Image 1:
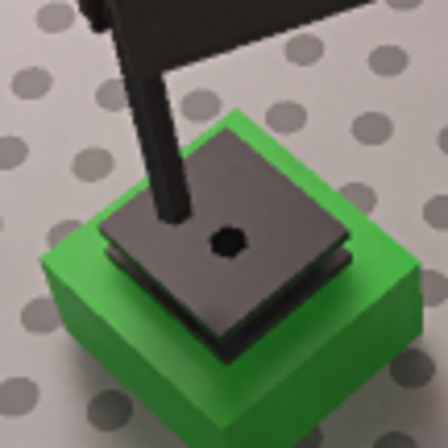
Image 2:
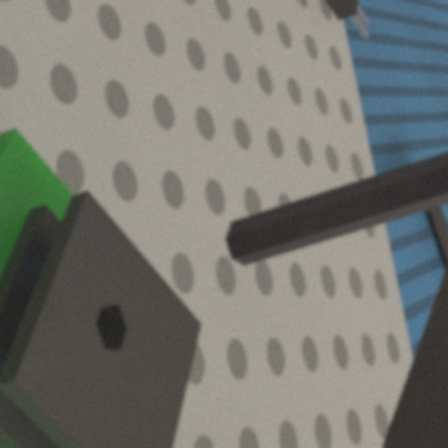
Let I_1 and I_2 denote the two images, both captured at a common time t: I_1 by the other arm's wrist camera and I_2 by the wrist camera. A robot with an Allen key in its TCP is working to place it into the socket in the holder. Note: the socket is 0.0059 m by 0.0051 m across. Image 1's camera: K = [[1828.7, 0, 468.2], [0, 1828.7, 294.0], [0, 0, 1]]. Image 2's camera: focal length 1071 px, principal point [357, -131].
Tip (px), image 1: [175, 211]
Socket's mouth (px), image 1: [228, 242]
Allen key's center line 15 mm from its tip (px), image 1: [159, 146]
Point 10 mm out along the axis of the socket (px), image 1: [220, 202]
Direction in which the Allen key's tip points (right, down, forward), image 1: [-0.01, 0.51, 0.86]
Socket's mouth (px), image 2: [111, 326]
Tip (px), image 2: [235, 244]
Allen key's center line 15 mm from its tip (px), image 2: [348, 208]
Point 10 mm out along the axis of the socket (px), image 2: [185, 305]
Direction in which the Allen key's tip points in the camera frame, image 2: [-0.88, 0.37, 0.29]
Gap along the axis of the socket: 15 mm
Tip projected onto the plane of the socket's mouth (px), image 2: [129, 275]
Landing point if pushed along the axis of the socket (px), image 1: [189, 271]
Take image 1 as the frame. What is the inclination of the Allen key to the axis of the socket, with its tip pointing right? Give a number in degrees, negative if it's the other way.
0
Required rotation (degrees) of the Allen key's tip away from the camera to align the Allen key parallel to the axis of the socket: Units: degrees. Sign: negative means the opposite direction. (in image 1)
-1
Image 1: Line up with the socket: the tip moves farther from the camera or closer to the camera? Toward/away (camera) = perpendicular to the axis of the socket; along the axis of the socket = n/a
Farther
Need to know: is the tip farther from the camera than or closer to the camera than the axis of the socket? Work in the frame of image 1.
Closer
